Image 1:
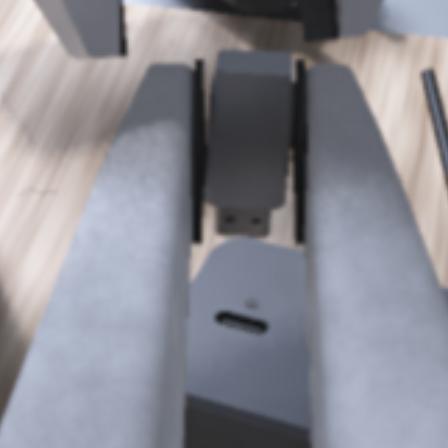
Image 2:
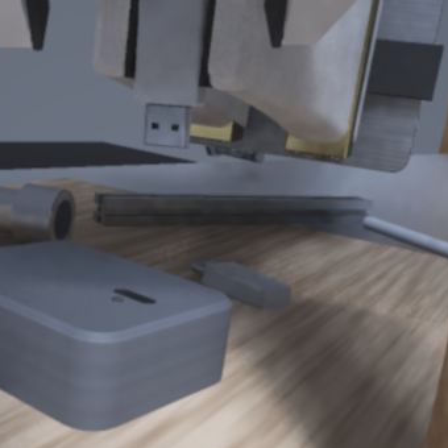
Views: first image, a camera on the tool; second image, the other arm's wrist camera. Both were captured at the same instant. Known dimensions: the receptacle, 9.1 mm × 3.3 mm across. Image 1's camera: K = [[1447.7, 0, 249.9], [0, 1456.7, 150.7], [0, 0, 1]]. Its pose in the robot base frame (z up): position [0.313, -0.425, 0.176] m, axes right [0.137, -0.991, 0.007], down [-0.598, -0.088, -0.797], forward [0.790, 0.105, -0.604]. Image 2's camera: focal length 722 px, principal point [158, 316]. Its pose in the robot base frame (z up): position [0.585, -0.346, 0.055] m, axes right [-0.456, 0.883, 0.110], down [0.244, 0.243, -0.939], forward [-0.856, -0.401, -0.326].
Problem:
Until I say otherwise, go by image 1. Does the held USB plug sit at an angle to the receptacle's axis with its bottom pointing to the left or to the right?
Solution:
left

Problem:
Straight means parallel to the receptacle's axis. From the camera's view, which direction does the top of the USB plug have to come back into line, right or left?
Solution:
Left

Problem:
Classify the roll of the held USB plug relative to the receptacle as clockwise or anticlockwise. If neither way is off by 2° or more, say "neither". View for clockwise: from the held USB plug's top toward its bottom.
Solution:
anticlockwise

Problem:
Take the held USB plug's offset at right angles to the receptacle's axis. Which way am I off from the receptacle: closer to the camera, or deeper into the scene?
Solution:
Closer to the camera.

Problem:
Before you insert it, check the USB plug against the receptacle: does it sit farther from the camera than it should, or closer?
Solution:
Closer

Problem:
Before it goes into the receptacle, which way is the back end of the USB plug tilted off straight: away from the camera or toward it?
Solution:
The back end is tilted 2° toward the camera.

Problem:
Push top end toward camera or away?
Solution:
away
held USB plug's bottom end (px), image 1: [241, 232]
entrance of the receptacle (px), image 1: [241, 322]
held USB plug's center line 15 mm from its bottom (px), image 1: [248, 150]
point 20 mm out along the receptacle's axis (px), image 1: [242, 225]
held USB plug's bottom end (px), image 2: [166, 146]
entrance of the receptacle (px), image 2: [134, 296]
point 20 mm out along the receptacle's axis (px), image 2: [146, 182]
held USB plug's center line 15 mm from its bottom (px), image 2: [172, 55]
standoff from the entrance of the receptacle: 25.5 mm
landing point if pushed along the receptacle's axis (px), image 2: [150, 285]
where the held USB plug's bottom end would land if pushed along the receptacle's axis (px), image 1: [241, 359]

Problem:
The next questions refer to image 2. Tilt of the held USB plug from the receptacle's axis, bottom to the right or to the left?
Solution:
right

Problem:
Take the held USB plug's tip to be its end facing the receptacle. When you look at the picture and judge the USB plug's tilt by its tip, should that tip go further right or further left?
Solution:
The tip should go further left.
